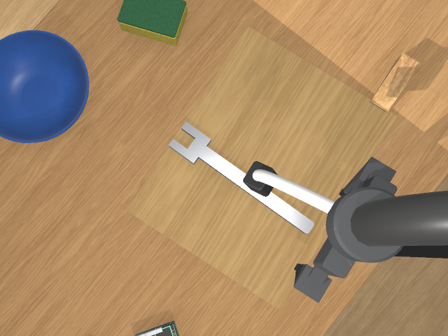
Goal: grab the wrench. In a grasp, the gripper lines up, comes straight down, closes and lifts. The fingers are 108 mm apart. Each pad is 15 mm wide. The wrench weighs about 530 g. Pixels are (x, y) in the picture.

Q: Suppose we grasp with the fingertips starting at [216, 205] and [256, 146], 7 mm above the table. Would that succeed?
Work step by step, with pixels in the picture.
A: Way in: clear.
The fingers overlap it by 5 mm from their tips.
Width at the pads: 20 mm
Once gripped, the pads press on it head-on.
Weight: about 530 g
Center of mass: [237, 176], 1 mm horizontally from the middle of where it's gripped
The pads can hold that.
Answer: Yes
